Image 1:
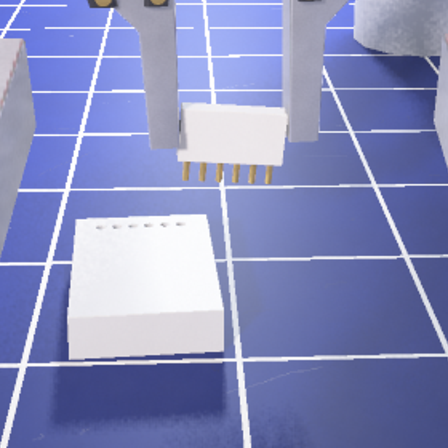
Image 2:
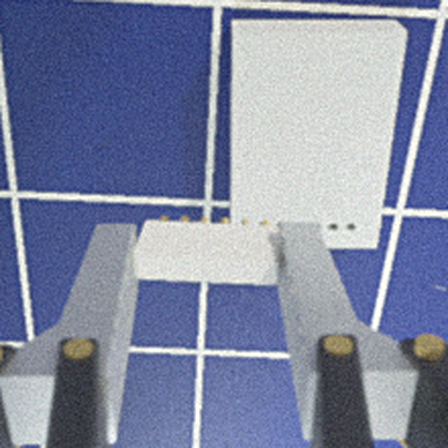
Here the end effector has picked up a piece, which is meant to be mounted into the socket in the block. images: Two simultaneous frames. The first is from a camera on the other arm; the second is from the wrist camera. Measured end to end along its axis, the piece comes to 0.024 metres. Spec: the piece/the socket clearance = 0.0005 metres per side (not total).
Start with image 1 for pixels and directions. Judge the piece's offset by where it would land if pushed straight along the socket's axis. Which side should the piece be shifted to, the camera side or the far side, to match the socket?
The far side, 12 mm.
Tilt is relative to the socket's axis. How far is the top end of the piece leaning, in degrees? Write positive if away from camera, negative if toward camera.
-1.9°
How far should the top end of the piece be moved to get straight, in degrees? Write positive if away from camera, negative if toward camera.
+1.9°
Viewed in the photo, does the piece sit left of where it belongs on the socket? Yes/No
No
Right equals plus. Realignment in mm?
-27 mm
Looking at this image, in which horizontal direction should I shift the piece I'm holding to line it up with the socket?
To the left.
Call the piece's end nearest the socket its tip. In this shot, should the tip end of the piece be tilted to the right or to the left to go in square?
It should be tilted to the right.
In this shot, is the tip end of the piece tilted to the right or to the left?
It's tilted to the left.
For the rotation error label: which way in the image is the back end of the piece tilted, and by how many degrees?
Right, 5.0°
